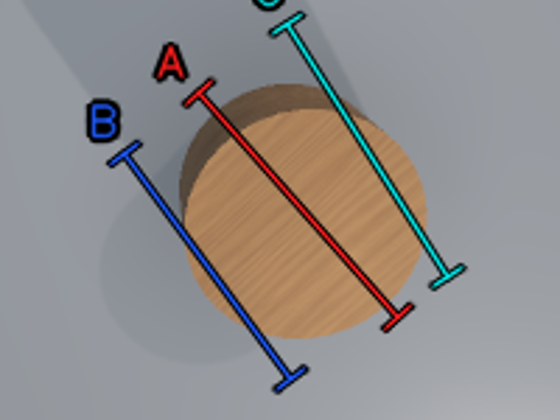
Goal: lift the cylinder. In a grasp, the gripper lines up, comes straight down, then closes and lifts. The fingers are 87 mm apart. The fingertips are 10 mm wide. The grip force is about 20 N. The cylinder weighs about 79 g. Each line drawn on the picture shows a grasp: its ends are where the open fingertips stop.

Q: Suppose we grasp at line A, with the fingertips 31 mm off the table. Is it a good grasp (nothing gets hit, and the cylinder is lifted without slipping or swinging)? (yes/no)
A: yes
